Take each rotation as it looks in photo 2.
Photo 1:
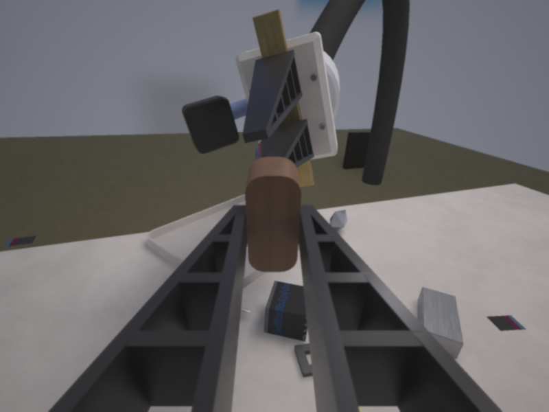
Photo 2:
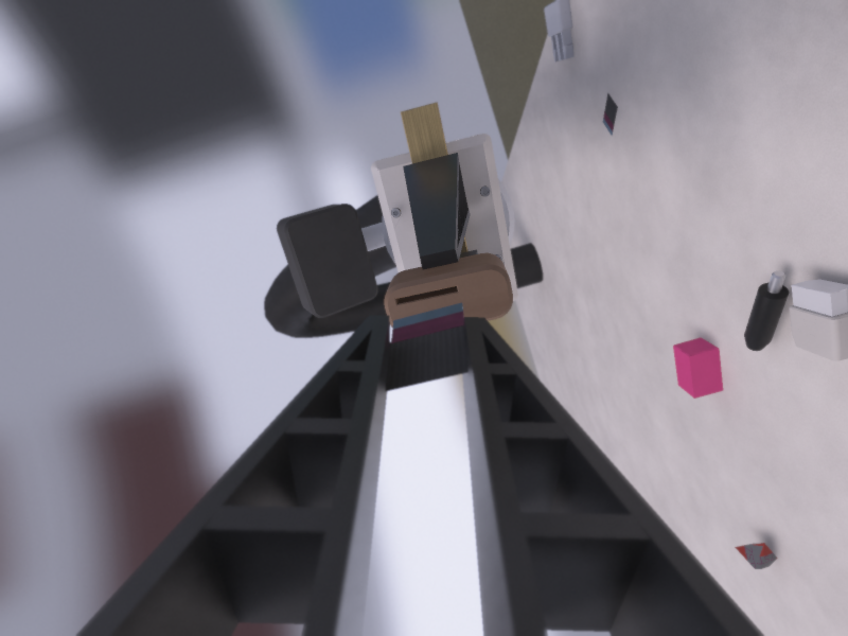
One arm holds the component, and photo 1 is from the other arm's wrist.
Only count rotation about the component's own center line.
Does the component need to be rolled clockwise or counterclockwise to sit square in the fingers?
Clockwise

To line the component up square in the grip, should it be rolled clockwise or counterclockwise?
Clockwise
